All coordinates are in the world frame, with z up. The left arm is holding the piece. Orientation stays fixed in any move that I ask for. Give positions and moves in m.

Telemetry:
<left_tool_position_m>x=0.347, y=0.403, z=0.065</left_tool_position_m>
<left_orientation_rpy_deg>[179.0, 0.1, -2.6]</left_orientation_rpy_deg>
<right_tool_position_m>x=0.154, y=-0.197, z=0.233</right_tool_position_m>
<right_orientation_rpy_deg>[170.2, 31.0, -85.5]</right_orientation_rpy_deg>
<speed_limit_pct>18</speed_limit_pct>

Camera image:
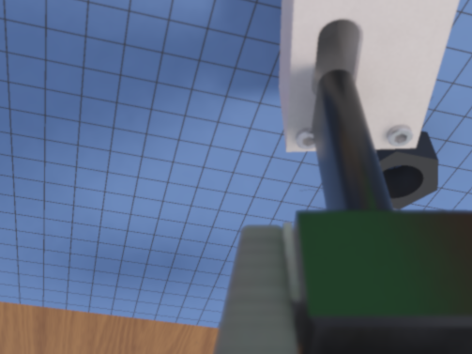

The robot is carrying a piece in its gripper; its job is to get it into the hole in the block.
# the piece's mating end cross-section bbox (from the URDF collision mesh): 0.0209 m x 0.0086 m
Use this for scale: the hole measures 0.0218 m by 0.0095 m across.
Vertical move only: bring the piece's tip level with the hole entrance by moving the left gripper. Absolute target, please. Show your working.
Now at x=0.347, y=0.403, z=0.065
Move by x=0.000, y=0.000, z=-0.002
x: 0.347 + 0.000 = 0.347
y: 0.403 + 0.000 = 0.403
z: 0.065 - 0.002 = 0.063
Final answer: x=0.347, y=0.403, z=0.063

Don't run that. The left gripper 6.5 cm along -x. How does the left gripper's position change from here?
x=-0.065, y=0.000, z=0.000
